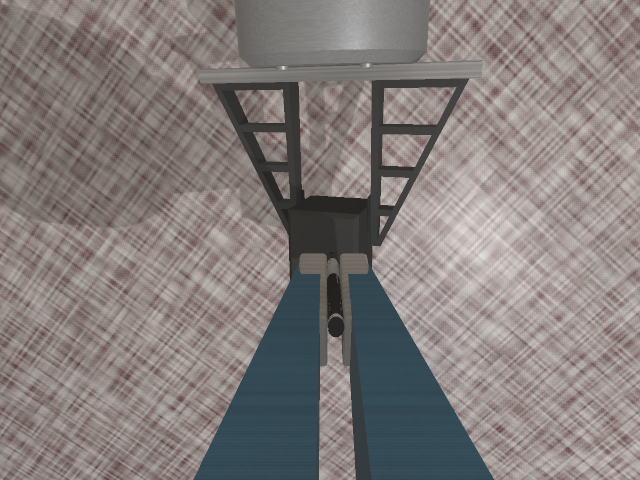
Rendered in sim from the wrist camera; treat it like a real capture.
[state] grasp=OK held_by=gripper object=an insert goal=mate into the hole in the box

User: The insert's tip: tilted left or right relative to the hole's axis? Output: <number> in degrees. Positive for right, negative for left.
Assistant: -18
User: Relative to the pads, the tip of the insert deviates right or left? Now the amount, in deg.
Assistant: 0°
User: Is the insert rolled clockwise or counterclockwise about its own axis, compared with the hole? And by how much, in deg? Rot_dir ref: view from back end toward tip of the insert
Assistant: Can't tell exactly from this view: somewhere between 12° clockwise and 18° counterclockwise. A closer look or another angle would help.
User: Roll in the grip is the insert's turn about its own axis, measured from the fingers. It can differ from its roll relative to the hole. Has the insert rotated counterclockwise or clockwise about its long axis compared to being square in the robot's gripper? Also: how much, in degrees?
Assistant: Hard to tell from this view: probably between 8° clockwise and 22° counterclockwise. A closer look or another angle would help.
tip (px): [331, 257]
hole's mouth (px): [332, 256]
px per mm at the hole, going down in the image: 2.2
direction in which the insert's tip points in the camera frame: [0.00, -0.29, 0.96]
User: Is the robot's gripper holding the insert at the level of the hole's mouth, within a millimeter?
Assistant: yes
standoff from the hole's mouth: 0.4 mm
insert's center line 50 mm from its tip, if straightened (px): [287, 307]
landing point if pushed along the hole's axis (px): [332, 256]
